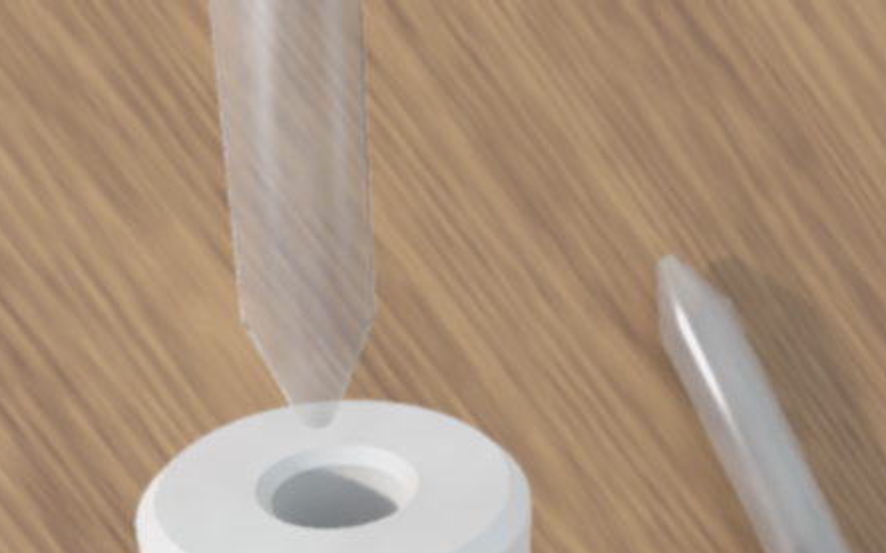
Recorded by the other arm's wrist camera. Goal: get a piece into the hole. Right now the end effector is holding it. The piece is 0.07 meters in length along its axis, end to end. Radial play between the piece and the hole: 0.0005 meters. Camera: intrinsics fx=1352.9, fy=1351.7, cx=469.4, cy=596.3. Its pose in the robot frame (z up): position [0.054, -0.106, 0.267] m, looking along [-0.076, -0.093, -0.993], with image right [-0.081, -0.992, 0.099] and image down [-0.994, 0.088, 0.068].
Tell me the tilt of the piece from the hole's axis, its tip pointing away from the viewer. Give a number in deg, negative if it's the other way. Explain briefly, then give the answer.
Tip at [316, 421]
30 mm back along its center line: [293, 94]
If it were straight, that would be at [284, 95]
The difference has a component of 0.2 px away from the viewer
At about 3.36 px/mm, that's 0.2 / 3.36 = 0.1 mm
Its rear end leans asin(0.1 / 30) = 0° that way
=> 0
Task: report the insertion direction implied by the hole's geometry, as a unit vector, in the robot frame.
[-0.85, 0.00, -0.52]
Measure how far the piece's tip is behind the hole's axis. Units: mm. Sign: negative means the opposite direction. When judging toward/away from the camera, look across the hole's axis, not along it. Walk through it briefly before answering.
Tip at [316, 421], hole at [336, 485]
Gap along the axis ≈ 6.5 mm
Pushed straight in, it lands at [322, 480]
Its miss has a component of 6.1 px away from the viewer
Scale that way ≈ 5.23 px/mm
Offset = 6.1 / 5.23 = 1.2 mm
=> 1.2
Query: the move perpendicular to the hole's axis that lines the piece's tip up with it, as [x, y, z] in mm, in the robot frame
[-0.6, -1.3, 1.0]
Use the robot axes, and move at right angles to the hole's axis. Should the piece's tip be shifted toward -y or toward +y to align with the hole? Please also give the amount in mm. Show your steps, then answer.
Move to the right ≈ 1.3 mm, along [0.01, -1.00, 0.00]
Move away from the viewer ≈ -1.2 mm, along [0.52, 0.01, -0.85]
y: 1.3 × -1.0 + -1.2 × 0.01 = -1.3 mm
=> 1.3 mm -y
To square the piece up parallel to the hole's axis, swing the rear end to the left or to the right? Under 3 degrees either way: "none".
none
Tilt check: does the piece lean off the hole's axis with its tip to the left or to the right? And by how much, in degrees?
1 degree left
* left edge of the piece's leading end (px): [300, 421]
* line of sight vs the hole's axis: 59 degrees
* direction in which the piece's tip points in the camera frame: [0.00, 0.82, 0.58]
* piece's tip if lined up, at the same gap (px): [331, 425]
